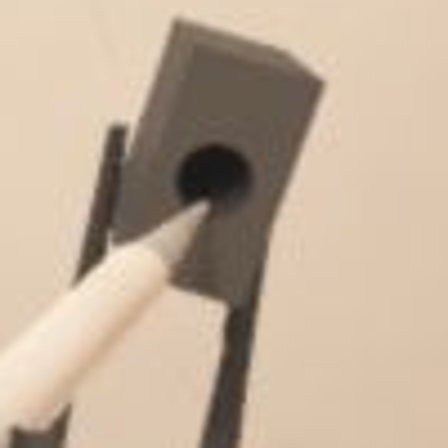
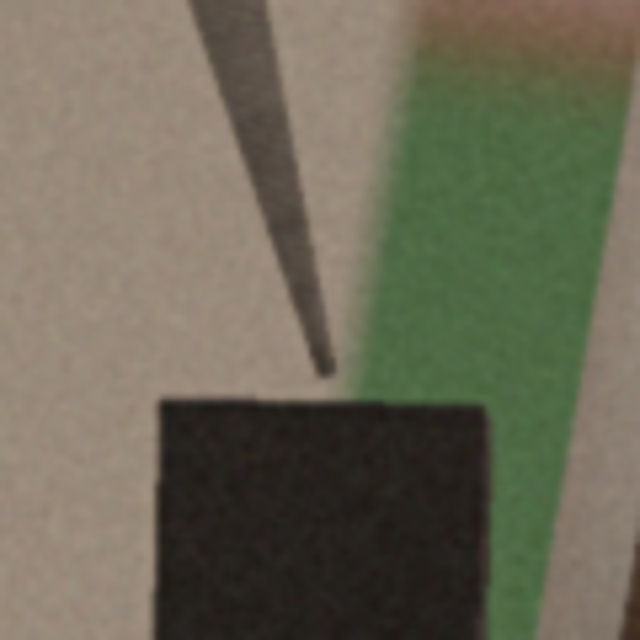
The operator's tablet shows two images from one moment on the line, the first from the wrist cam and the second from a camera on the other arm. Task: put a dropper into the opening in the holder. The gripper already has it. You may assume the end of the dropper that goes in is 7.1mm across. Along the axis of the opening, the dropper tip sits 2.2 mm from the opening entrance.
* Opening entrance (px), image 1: (214, 181)

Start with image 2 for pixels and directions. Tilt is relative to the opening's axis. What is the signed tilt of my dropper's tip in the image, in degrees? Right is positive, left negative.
17°

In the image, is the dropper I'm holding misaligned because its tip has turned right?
Yes
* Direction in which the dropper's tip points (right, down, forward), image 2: [0.26, 0.96, 0.09]
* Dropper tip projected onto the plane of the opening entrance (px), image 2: (327, 409)

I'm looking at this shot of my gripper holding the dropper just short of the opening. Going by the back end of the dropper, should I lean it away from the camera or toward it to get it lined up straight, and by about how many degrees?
Away from the camera, 4°

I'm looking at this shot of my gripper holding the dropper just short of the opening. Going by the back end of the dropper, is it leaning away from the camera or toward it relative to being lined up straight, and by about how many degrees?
Toward the camera, 4°
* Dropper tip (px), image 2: (328, 377)
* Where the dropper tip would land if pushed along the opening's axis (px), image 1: (202, 203)
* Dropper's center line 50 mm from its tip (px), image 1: (114, 298)
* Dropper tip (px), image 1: (204, 206)
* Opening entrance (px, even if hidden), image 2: (341, 411)
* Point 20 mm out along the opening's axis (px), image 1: (228, 210)
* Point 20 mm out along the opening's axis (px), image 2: (349, 136)

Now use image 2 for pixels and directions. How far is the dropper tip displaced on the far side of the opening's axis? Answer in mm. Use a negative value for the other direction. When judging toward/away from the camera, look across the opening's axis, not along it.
-4

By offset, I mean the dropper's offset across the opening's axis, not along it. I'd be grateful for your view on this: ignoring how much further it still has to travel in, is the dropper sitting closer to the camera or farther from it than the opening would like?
closer
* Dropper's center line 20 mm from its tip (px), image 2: (254, 100)

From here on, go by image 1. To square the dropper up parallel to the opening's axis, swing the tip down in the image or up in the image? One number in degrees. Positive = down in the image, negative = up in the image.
1

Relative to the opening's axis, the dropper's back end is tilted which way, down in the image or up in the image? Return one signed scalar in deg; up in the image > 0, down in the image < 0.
-1
